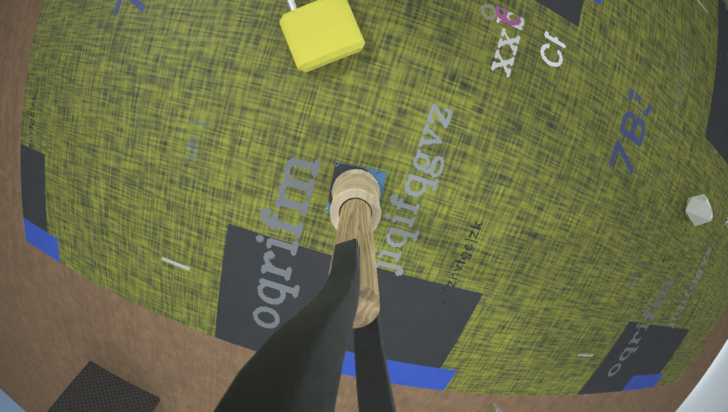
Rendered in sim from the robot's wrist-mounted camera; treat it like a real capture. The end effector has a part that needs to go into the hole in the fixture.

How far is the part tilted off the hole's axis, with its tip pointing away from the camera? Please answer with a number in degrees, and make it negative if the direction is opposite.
0

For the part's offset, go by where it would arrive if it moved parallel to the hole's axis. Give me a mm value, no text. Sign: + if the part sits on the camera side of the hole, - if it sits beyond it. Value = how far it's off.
1

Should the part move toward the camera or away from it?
away
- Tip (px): (355, 213)
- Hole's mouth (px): (355, 213)
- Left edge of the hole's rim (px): (338, 213)
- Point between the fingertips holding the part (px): (357, 269)
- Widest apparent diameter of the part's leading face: 30 px
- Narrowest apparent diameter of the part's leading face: 29 px
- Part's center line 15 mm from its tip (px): (355, 224)
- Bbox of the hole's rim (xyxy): [338, 197, 372, 229]
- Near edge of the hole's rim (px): (355, 197)
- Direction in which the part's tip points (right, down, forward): [0.00, -0.28, 0.96]
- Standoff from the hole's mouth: 3 mm
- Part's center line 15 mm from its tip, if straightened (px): (355, 224)
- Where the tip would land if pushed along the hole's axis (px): (355, 211)
